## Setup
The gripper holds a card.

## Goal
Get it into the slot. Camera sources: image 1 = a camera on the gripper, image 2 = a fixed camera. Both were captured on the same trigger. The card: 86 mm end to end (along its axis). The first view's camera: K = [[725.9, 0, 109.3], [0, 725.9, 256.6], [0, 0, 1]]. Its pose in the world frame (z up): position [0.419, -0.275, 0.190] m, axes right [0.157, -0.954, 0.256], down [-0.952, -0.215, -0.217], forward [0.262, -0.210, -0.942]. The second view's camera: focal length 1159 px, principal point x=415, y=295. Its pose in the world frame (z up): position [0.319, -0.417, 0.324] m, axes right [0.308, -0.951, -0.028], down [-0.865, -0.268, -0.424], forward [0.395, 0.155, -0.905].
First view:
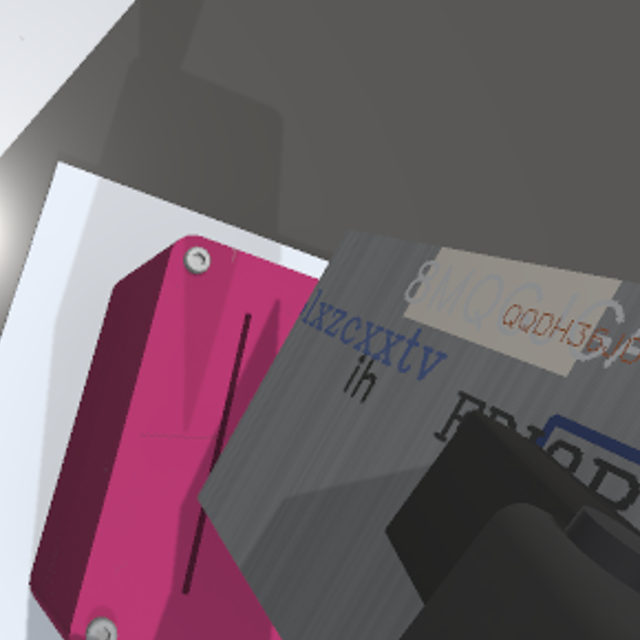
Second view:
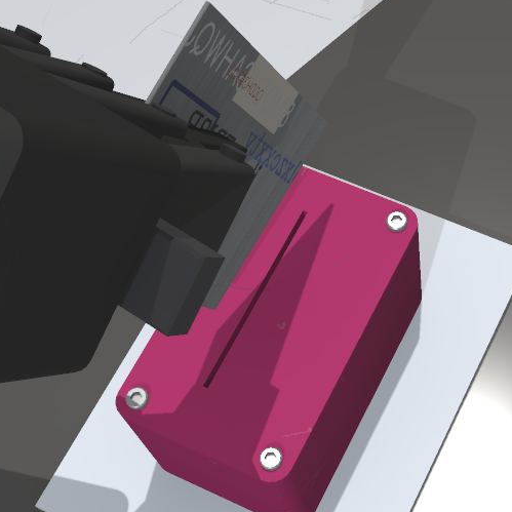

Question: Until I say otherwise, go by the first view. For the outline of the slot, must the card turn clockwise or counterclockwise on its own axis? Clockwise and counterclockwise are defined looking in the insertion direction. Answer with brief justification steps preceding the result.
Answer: Across its tip, its midline runs from x=202, y=491 to x=345, y=237
Matched to the slot, that would run from x=221, y=498 to x=326, y=228
So it's rolled about 9° clockwise
Answer: counterclockwise

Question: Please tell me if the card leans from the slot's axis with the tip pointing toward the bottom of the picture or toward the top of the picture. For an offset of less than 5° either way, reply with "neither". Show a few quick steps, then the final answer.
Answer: Tip at x=273, y=365
30 mm back along its center line: x=356, y=425
If it were straight, that would be at x=376, y=348
The difference has a component of 76.2 px toward the bottom of the picture
At about 7.52 px/mm, that's 76.2 / 7.52 = 10.1 mm
Its rear end leans asin(10.1 / 30) = 20° that way, so its tip points toward the top of the picture
Answer: up

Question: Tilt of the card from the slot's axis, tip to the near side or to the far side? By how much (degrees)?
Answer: 7° to the far side

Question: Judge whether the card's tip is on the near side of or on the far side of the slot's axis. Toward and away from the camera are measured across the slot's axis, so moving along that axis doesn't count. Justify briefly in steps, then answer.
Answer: The first view: tip at x=273, y=365, slot at x=218, y=446
The second view: tip at x=270, y=215, slot at x=257, y=296
Let g be the gap along the axis, d the offset away from the first view's camera, and s the offset downward in the first view
s ≈ -14.0 mm
In the first view it looks 9.0 mm out along the axis: 0.39 g + 0.91 d + 0.11 s = 9.0
In the second view it looks 17.6 mm out along the axis: 0.45 g - 0.4 d - 0.8 s = 17.6
Solving: g = 17.8 mm, d = 4.0 mm
Answer: far side
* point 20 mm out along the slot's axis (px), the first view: x=266, y=449
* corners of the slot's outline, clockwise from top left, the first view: x=245, y=316, x=251, y=318, x=189, y=589, x=182, y=588
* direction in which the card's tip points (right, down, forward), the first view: [-0.15, -0.13, 0.98]
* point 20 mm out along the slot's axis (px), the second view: x=244, y=261
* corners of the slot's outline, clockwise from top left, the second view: x=301, y=213, x=306, y=215, x=209, y=384, x=204, y=382
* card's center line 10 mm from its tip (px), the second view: x=258, y=208
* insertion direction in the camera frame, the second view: [0.03, 0.42, 0.91]
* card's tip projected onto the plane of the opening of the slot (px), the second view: x=280, y=249
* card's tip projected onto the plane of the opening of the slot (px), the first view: x=231, y=372
